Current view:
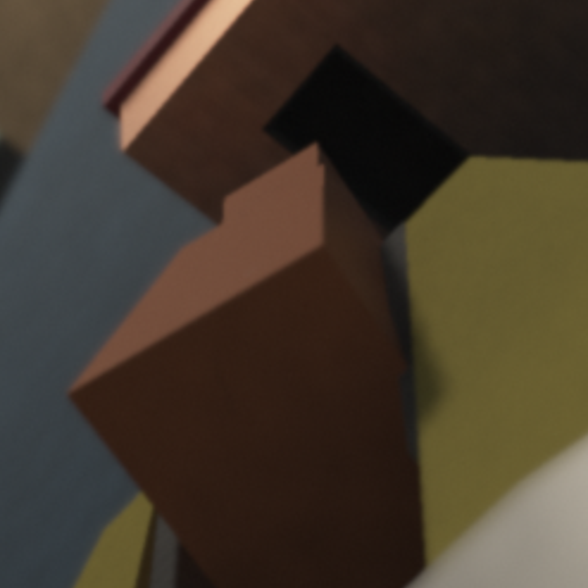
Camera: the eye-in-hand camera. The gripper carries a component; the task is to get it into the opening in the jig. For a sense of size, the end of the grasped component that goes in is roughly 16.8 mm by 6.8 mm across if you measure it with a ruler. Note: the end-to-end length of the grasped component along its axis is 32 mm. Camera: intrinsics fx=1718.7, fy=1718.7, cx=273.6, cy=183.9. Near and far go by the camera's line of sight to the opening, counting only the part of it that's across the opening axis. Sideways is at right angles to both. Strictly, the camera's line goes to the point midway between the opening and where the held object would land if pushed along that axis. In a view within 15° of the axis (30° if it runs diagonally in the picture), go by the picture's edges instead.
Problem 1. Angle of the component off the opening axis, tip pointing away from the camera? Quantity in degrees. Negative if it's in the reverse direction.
-2

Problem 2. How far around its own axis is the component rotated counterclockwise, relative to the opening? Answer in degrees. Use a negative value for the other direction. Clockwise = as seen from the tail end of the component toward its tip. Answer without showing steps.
-17

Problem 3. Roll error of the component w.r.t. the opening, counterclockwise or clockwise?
Clockwise

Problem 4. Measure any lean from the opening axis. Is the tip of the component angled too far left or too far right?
Too far right

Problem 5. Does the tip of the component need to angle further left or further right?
Further left

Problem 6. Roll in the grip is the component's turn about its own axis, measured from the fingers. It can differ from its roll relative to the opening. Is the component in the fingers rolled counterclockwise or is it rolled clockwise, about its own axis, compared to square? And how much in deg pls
16° clockwise

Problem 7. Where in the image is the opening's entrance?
[392, 162]

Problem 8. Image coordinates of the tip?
[341, 269]

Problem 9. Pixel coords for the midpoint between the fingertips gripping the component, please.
[352, 401]

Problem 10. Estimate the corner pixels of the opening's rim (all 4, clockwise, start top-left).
[336, 52], [510, 196], [445, 267], [271, 128]

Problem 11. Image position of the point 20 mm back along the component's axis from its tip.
[355, 426]

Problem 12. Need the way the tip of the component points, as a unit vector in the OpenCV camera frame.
[0.00, -0.37, 0.93]

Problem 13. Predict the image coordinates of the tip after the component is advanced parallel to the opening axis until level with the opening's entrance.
[311, 182]
